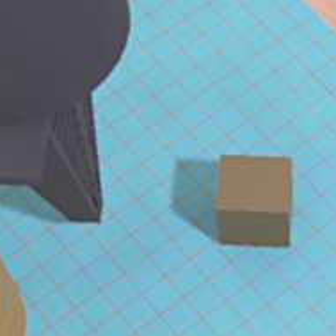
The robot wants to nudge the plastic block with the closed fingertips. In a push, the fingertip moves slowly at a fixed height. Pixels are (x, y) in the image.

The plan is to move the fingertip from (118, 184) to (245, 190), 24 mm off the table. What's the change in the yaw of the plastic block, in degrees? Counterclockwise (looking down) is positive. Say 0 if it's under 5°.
0
